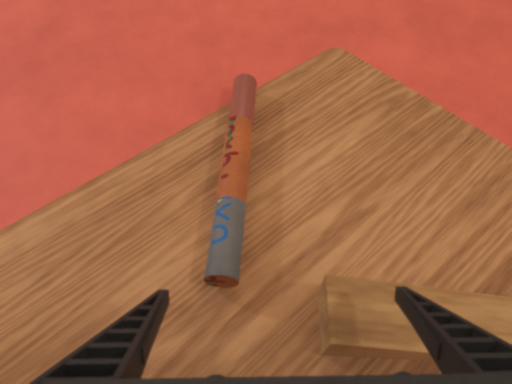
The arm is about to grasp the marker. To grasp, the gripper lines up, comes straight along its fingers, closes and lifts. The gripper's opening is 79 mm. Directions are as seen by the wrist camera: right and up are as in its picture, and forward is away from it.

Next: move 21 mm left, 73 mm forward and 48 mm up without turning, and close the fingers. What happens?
It's held firmly, and lifts cleanly.
